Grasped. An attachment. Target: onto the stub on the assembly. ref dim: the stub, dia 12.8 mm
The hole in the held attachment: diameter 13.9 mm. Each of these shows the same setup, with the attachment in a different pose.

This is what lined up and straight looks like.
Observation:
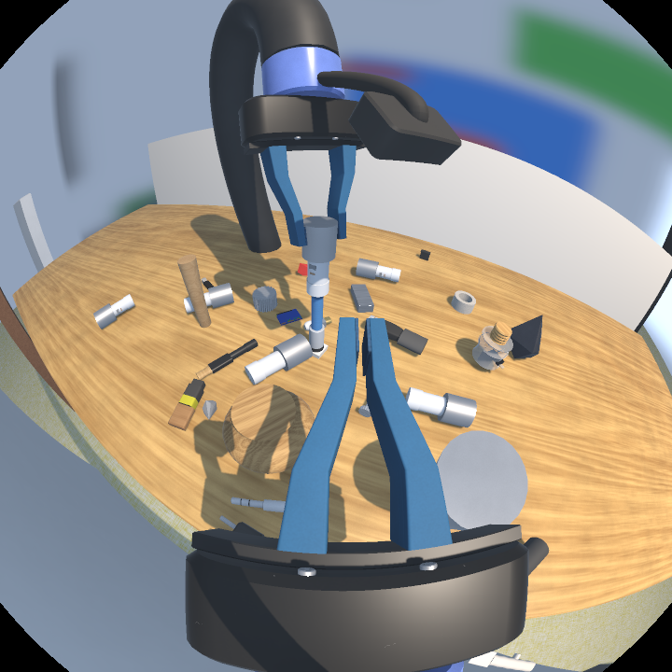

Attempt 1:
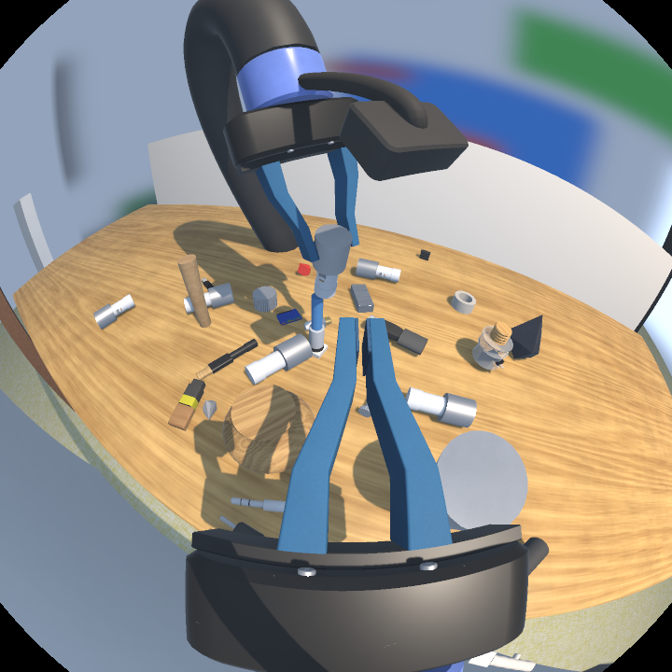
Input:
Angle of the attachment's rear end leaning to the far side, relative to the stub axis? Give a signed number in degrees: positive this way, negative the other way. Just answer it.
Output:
-17

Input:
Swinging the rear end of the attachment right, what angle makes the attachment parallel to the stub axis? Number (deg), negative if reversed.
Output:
-4

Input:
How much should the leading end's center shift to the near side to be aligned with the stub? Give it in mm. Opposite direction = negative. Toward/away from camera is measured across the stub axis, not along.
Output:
+5.2

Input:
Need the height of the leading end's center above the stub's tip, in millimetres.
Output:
3.7 mm

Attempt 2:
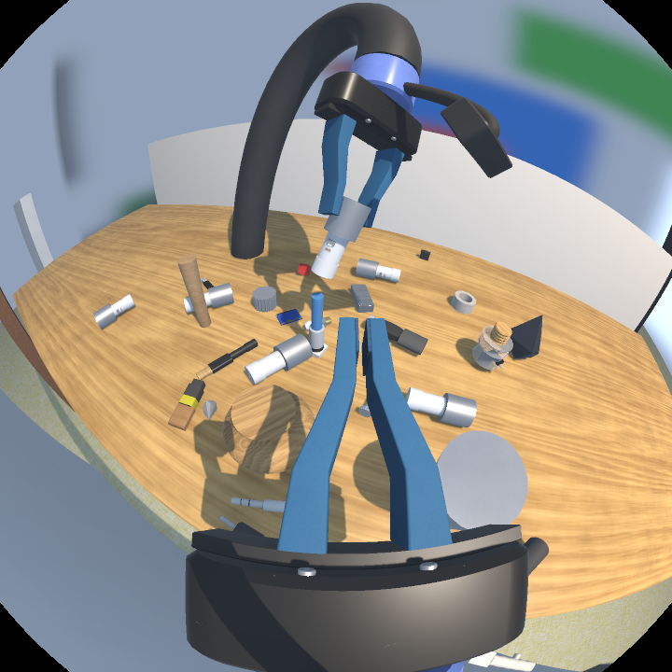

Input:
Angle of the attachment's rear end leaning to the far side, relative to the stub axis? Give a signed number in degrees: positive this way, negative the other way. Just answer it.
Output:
+12

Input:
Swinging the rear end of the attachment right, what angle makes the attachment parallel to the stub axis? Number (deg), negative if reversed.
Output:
-21

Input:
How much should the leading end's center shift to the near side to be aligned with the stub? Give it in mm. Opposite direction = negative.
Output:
-6.0

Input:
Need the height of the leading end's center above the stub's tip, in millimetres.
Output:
31.3 mm

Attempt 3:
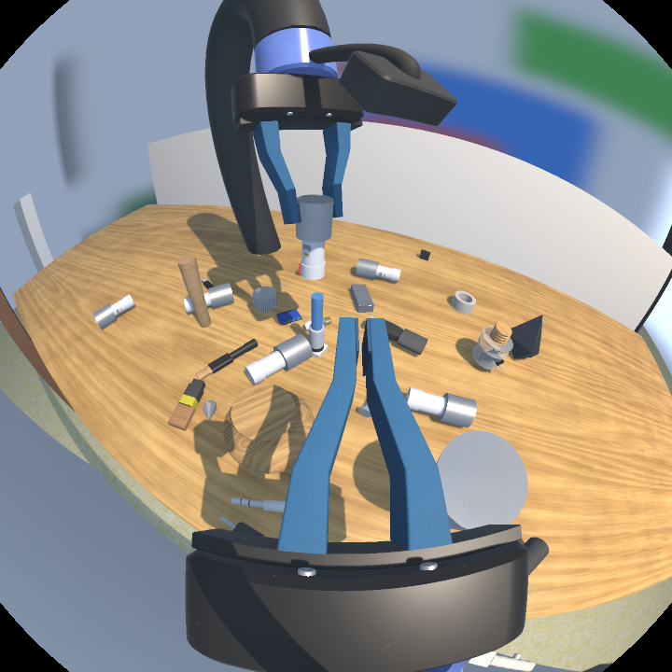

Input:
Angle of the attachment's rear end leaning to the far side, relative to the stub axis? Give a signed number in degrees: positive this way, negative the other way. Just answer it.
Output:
0

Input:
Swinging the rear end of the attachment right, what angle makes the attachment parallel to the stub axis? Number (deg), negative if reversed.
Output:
0

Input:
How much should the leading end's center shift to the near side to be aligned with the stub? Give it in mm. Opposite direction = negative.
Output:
-2.6

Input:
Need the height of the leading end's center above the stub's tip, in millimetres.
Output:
28.1 mm

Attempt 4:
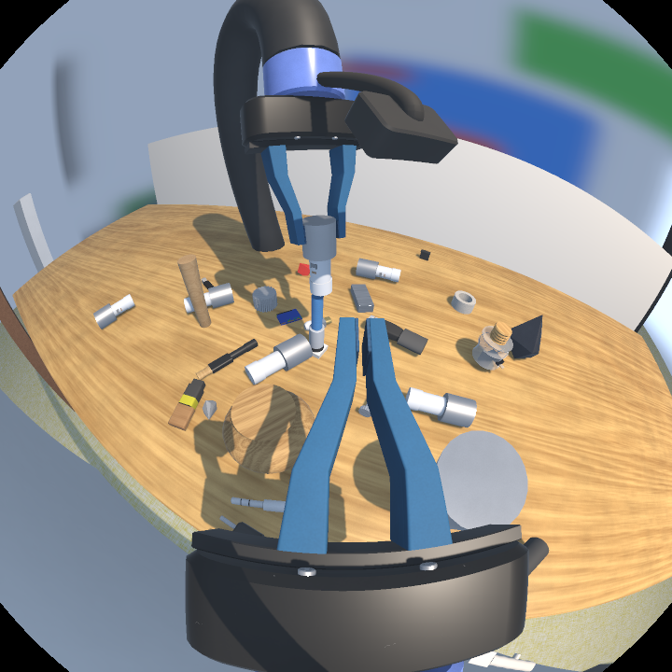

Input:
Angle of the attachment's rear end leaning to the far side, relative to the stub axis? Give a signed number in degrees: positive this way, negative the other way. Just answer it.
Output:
+2

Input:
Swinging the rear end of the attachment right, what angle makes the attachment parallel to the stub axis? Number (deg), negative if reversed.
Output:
+4

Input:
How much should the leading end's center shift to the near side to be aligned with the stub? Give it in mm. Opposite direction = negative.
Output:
+0.8

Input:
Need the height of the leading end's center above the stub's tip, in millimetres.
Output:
6.9 mm

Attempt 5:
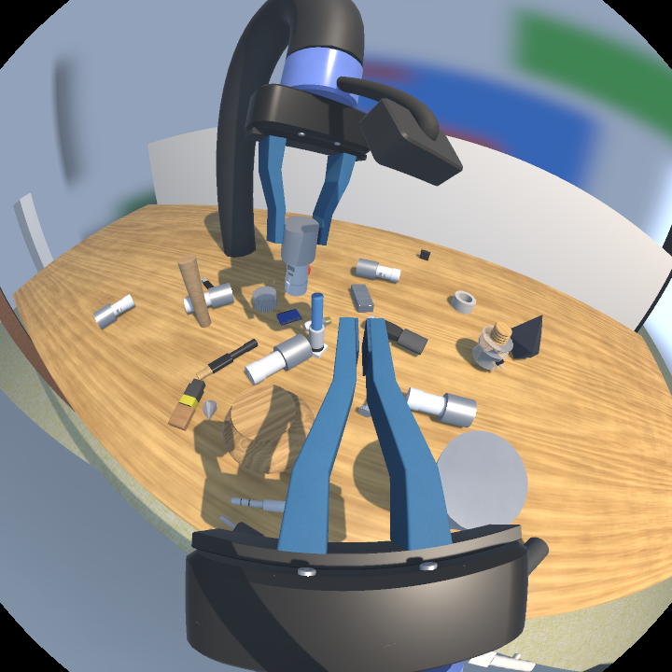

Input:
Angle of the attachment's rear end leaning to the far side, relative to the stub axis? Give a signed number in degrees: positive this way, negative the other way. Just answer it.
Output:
-8

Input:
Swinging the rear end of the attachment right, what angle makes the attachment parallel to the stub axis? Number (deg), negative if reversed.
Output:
-4

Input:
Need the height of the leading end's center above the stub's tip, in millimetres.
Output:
8.0 mm

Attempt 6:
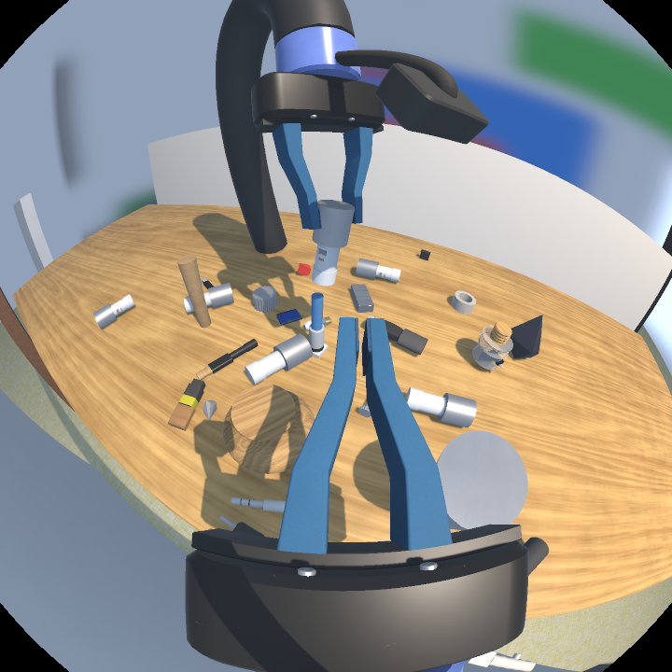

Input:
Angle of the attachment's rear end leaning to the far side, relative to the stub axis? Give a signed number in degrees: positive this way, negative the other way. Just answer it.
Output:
+2

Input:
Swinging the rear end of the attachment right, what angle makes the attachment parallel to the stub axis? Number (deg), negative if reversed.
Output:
-6

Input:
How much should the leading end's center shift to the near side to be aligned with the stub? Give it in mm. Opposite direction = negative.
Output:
-8.3

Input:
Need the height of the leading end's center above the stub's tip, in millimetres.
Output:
25.2 mm

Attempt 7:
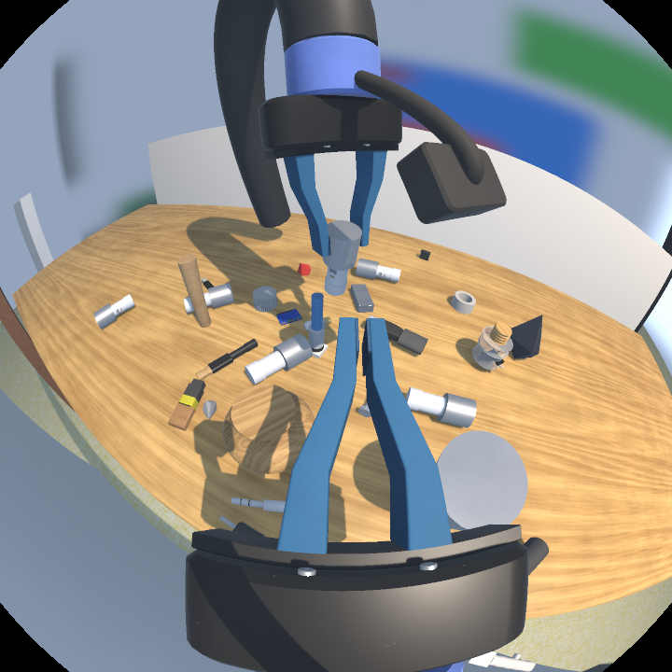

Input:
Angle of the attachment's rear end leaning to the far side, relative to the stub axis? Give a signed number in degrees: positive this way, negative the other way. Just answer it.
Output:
-13

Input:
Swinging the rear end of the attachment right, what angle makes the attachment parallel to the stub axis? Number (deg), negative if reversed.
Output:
-2

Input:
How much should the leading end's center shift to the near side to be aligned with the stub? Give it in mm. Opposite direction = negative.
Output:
+10.0

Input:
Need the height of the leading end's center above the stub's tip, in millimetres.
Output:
4.4 mm
